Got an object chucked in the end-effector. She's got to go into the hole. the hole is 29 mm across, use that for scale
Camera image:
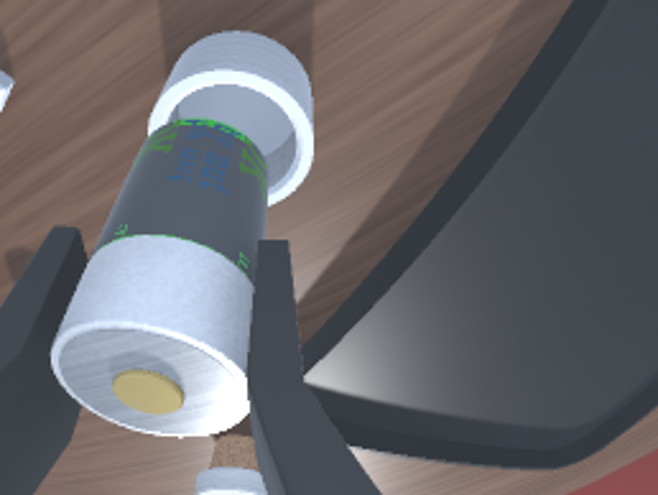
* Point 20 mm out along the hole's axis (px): [218, 202]
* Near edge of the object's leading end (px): [214, 119]

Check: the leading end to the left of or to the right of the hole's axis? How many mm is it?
4.1 mm left
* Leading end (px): [202, 175]
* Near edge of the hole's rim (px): [243, 88]

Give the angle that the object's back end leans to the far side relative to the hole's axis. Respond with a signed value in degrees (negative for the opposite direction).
-1

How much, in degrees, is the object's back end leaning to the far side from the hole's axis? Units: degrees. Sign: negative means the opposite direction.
-1
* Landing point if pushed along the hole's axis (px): [211, 138]

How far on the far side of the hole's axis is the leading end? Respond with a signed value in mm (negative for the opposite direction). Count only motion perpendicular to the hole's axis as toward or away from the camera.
-0.9
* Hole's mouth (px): [229, 146]
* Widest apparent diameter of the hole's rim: 134 px
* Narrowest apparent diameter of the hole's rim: 111 px
